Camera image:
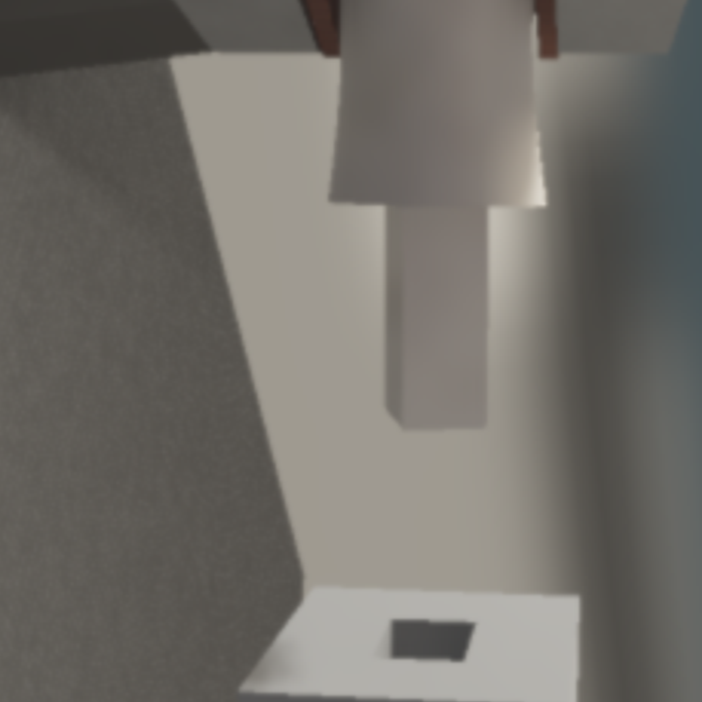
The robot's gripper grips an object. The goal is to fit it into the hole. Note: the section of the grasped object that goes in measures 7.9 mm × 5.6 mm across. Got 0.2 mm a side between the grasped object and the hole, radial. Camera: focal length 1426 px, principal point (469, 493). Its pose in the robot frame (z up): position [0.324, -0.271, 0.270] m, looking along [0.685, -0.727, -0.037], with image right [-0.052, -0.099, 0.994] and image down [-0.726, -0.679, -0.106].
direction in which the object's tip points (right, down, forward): [-0.01, 0.98, 0.22]
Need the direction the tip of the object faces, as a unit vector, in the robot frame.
[-0.56, -0.82, -0.12]
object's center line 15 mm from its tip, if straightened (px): (435, 195)
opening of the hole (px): (426, 639)
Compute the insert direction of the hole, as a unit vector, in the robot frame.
[-0.56, -0.82, -0.12]
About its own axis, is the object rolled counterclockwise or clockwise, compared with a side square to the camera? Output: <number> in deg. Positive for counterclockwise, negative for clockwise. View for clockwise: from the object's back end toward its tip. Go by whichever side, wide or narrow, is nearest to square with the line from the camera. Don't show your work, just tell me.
10
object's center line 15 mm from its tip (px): (435, 195)
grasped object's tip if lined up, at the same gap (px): (426, 433)
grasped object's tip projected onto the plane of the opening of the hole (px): (433, 615)
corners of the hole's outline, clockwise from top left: (391, 618), (476, 621), (464, 661), (371, 657)
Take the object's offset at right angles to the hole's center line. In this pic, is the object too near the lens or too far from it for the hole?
Too far
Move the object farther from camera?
No
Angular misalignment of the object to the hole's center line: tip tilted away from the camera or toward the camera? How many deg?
0 deg
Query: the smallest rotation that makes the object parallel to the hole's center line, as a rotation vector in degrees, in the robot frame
[0, 0, 0]
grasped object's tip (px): (434, 420)
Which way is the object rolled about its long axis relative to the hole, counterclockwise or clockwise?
counterclockwise
